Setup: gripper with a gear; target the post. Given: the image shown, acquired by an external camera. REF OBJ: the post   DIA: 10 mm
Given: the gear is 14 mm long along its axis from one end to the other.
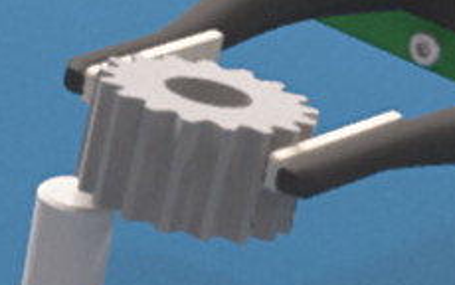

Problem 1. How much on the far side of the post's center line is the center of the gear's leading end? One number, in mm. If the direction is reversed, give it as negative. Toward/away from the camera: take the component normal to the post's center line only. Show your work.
Leading end at x=183, y=201, post at x=78, y=192
Gap along the axis ≈ 1.6 mm
Pushed straight on, it lands at x=181, y=213
Its miss has a component of 3.3 px towards the camera
Scale that way ≈ 3.24 px/mm
Offset = 3.3 / 3.24 = 1.0 mm
=> -1.0

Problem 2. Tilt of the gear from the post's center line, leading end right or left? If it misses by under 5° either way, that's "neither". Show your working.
Leading end at x=183, y=201
10 mm back along its center line: x=200, y=125
If it were straight, that would be at x=197, y=127
The difference has a component of 3.2 px right
At about 8.19 px/mm, that's 3.2 / 8.19 = 0.4 mm
Its upper end leans asin(0.4 / 10) = 2° that way, so its leading end points left
=> neither

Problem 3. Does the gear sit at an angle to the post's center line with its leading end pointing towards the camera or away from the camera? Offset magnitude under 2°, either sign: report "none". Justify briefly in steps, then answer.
If it were straight, the gear would be seen about 67° from end-on
It's seen about 72° from end-on
Its upper end leans 72 - 67 = 5° away from the camera, so its leading end points towards the camera
=> Towards

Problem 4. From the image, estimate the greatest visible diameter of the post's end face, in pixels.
71

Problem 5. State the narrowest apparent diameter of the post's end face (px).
28

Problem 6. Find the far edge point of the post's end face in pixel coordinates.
x=81, y=178
